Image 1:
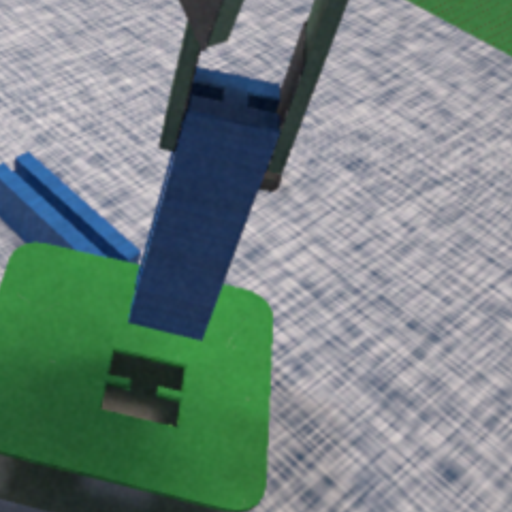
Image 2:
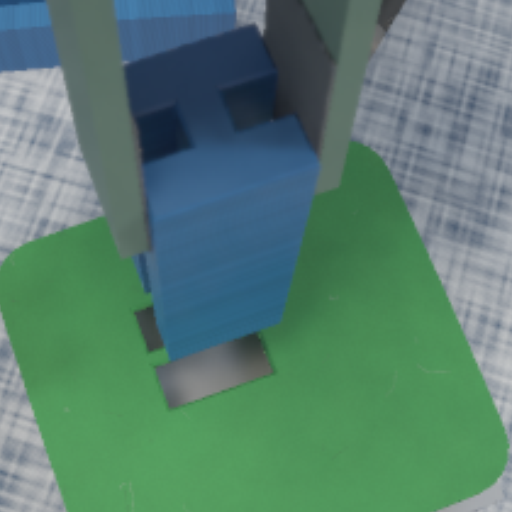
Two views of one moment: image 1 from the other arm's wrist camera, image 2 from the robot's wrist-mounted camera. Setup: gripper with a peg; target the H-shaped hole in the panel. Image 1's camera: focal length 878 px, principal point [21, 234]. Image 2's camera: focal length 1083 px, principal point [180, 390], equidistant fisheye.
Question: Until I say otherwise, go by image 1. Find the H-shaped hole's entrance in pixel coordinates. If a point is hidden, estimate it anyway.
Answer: [144, 386]
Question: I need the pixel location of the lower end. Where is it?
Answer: [168, 306]
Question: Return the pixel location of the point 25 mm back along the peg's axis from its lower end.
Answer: [185, 255]
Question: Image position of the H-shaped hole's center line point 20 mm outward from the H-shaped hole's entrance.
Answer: [154, 354]
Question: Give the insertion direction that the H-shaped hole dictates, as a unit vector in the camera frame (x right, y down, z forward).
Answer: [-0.08, 0.70, 0.71]
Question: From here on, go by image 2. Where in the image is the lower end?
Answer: [205, 290]
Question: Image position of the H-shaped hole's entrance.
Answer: [202, 340]
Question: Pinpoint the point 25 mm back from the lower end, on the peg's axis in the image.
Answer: [205, 253]
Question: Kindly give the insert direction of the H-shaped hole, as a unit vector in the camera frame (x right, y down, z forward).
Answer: [0.03, 0.25, 0.97]
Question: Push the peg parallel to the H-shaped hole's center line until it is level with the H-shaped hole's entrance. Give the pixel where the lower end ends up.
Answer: [206, 348]
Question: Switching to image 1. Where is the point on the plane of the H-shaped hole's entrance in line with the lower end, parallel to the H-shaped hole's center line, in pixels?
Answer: [145, 381]
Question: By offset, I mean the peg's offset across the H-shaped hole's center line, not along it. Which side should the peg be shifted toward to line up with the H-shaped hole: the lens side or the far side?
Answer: the lens side
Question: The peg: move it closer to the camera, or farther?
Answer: Closer
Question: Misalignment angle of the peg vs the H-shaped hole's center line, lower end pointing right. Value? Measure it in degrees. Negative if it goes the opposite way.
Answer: -1
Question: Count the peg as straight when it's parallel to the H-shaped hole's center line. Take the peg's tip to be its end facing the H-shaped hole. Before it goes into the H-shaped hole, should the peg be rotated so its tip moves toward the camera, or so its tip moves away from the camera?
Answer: It should be rotated so its tip moves away from the camera.
